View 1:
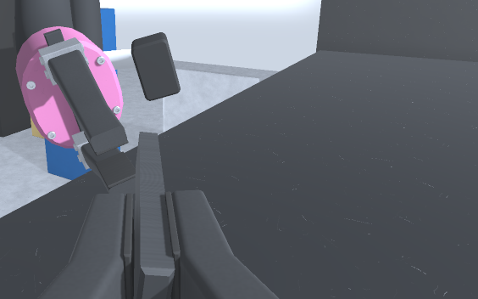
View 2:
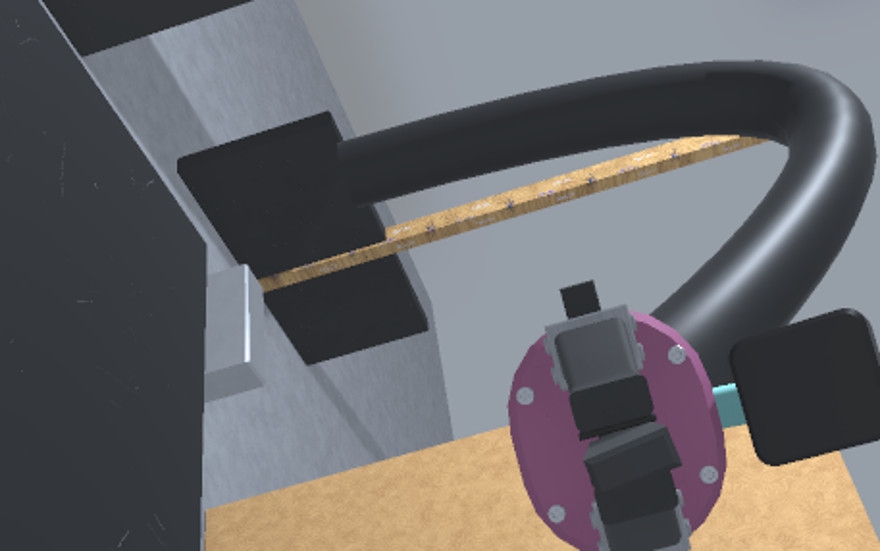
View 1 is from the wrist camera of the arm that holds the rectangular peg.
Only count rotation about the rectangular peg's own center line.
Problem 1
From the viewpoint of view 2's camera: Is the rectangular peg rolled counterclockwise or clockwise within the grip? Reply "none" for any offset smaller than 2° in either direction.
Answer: Counterclockwise
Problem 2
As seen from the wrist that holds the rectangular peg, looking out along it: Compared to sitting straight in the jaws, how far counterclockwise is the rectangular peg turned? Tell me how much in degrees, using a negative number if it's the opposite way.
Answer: -8
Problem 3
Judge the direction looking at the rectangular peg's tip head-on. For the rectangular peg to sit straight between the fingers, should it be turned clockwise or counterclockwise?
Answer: Clockwise
